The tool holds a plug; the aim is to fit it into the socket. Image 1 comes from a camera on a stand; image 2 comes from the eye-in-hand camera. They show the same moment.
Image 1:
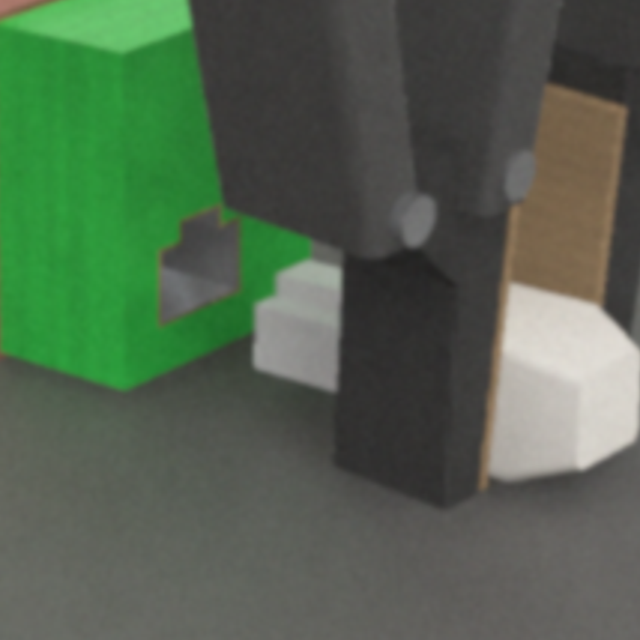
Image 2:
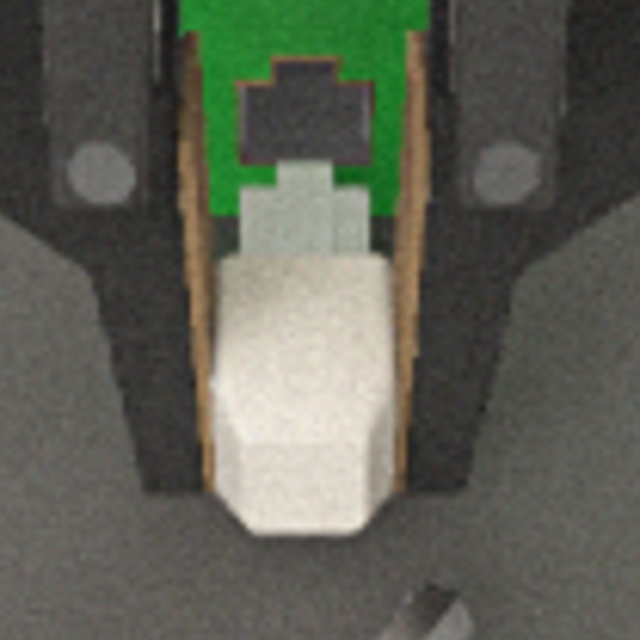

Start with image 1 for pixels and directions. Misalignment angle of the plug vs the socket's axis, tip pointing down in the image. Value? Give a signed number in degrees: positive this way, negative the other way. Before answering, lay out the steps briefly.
Tip at (289, 319)
30 mm back along its center line: (553, 393)
If it were straight, that would be at (553, 393)
The difference has a component of 0.0 px up in the image
At about 10.85 px/mm, that's 0.0 / 10.85 = 0.0 mm
Its tail end leans asin(0.0 / 30) = 0° that way
Answer: 0

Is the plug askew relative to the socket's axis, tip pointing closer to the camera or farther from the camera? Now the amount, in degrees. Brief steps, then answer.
If it were straight, the plug would be seen about 56° from end-on
It's seen about 56° from end-on
Its tail end leans 56 - 56 = 0°
Answer: 0°

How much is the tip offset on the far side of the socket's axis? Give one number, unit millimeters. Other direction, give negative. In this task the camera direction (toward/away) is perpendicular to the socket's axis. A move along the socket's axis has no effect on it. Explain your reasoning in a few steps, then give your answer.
Image 1: tip at (289, 319), socket at (199, 271)
Image 2: tip at (304, 219), socket at (305, 124)
Let g be the gap along the axis, d the offset away from image 1's camera, and s the offset downward in image 1
s ≈ 2.2 mm
In image 1 it looks 9.7 mm out along the axis: 0.82 g + 0.58 d = 9.7
In image 2 it looks -0.1 mm across the axis (right is positive): 0.9 d - 0.43 s = -0.1
Solving: g = 11.2 mm, d = 0.9 mm
Answer: +0.9
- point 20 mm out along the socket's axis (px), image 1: (364, 316)
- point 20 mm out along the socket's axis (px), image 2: (305, 254)
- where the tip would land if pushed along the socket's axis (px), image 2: (304, 148)
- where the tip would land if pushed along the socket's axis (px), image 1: (199, 293)
